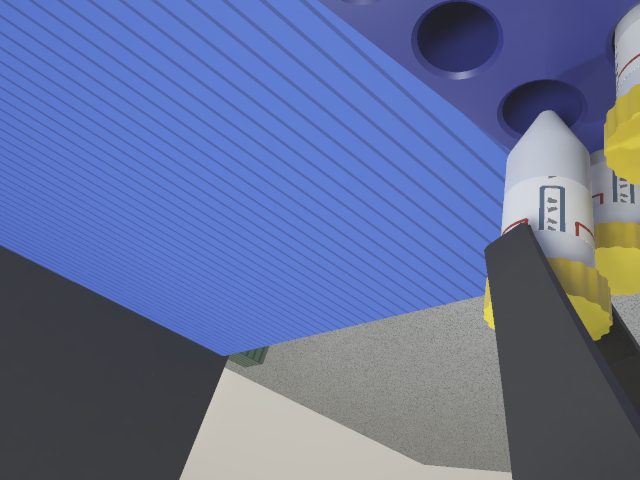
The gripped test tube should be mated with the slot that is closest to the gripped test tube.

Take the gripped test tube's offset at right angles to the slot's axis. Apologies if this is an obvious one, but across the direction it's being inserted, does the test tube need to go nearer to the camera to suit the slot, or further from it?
further
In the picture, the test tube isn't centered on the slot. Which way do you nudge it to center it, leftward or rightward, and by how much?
Leftward, 2.7 mm
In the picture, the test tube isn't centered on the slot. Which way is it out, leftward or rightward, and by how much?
Rightward, 2.7 mm
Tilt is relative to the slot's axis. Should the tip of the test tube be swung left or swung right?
It should be swung right.
